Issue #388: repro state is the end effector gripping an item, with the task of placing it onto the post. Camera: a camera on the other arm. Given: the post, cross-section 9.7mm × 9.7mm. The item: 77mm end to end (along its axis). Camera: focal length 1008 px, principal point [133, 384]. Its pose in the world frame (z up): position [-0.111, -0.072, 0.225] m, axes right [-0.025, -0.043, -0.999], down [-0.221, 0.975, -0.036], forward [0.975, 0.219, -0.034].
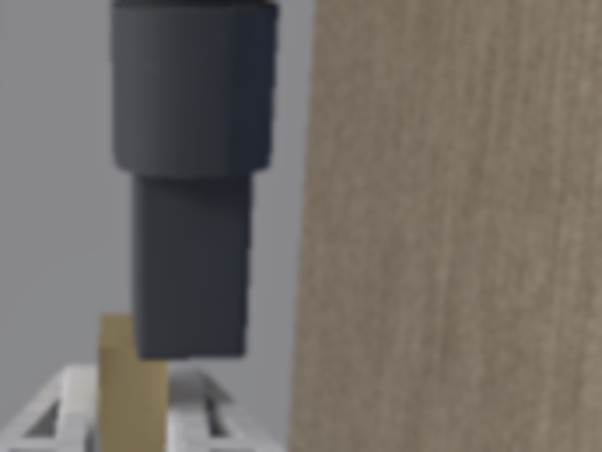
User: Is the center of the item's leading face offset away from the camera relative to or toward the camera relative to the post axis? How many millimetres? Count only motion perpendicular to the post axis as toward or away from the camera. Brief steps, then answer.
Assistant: Leading end at [187, 339], post at [133, 329]
Gap along the axis ≈ 0.9 mm
Pushed straight on, it lands at [186, 345]
Its miss has a component of 15.0 px toward the camera
Scale that way ≈ 3.53 px/mm
Offset = 15.0 / 3.53 = 4.2 mm
Final answer: 4.2 mm toward
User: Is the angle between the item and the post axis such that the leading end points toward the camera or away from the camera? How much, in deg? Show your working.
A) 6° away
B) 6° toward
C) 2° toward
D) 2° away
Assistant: If it were straight, the item would be seen about 61° from end-on
It's seen about 67° from end-on
Its tail end leans 67 - 61 = 6° away from the camera, so its leading end points toward the camera
Final answer: B
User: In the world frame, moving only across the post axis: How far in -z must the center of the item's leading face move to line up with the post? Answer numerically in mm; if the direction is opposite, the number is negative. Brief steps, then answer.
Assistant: Move right ≈ -7.4 mm, along [-0.05, -0.03, -1.00]
Move away from the camera ≈ 4.3 mm, along [0.94, -0.33, -0.04]
z: -7.4 × -1.0 + 4.3 × -0.04 = 7.2 mm
Final answer: -7.2
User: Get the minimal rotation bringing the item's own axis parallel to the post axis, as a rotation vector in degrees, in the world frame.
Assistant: [0, 0, -7]
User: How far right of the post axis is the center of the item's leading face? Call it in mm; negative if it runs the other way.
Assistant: +7.4
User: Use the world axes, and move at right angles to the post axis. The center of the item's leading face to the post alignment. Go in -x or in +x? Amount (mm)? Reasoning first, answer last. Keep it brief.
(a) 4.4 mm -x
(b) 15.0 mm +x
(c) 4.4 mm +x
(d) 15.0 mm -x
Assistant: Move right ≈ -7.4 mm, along [-0.05, -0.03, -1.00]
Move away from the camera ≈ 4.3 mm, along [0.94, -0.33, -0.04]
x: -7.4 × -0.05 + 4.3 × 0.94 = 4.4 mm
Final answer: c
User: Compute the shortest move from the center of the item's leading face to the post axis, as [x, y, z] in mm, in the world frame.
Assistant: [4.4, -1.2, 7.2]
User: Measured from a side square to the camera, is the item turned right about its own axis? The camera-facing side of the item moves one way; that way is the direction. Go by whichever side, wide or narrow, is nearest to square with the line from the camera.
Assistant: Yes
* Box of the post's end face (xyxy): [97, 313, 169, 347]
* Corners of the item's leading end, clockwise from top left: [131, 321], [231, 319], [247, 359], [137, 362]
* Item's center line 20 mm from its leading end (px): [189, 194]
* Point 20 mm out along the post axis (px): [133, 194]
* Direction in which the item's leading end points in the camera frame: [0.01, 0.91, 0.42]
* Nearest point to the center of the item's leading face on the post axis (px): [133, 323]
